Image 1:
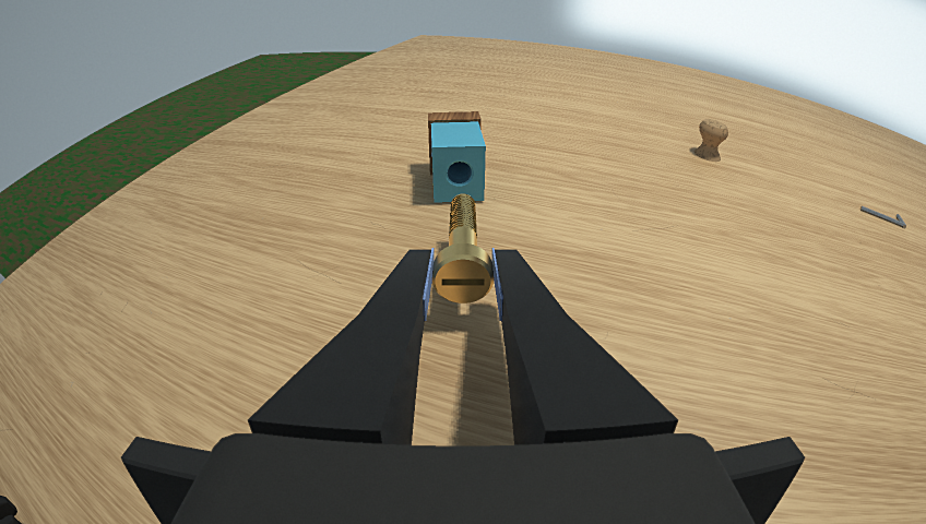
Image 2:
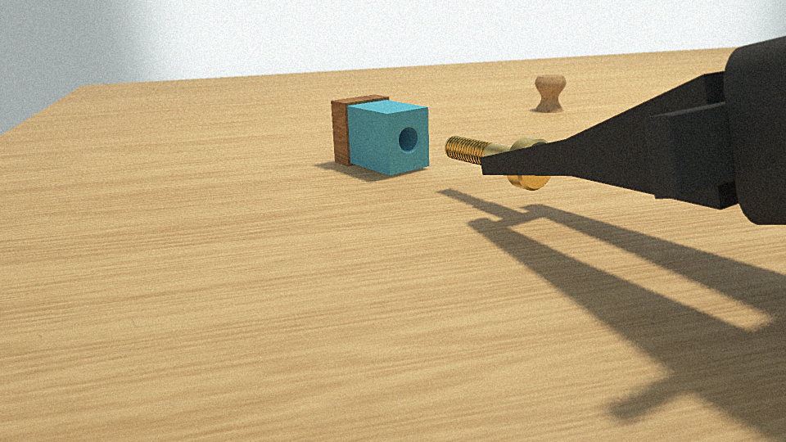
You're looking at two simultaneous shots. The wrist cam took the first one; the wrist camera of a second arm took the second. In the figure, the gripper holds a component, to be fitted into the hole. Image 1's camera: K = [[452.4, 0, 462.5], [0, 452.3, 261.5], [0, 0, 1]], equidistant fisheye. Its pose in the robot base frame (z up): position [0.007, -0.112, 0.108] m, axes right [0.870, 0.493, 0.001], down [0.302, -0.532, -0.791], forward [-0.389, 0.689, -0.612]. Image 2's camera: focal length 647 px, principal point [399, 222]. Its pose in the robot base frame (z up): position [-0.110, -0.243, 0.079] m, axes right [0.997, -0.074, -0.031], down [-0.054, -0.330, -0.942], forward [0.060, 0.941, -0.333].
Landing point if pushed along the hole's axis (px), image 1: [457, 170]
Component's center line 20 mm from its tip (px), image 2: [484, 153]
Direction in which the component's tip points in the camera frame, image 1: [0.00, -0.58, 0.81]
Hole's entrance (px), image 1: [459, 173]
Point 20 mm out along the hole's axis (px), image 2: [438, 146]
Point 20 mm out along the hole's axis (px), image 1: [463, 195]
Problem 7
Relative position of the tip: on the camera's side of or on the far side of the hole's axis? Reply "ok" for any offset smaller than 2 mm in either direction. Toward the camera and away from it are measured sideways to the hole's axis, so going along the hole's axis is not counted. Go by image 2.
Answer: ok
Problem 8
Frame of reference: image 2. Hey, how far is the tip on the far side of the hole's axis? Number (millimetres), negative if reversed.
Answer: -1
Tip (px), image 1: [463, 204]
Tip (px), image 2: [453, 146]
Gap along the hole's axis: 30 mm
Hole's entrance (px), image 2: [409, 139]
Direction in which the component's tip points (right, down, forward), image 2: [-0.55, -0.23, 0.80]
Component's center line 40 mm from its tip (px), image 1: [463, 263]
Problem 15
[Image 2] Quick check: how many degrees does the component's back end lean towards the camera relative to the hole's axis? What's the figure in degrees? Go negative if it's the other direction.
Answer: +4.7
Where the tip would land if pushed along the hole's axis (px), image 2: [408, 136]
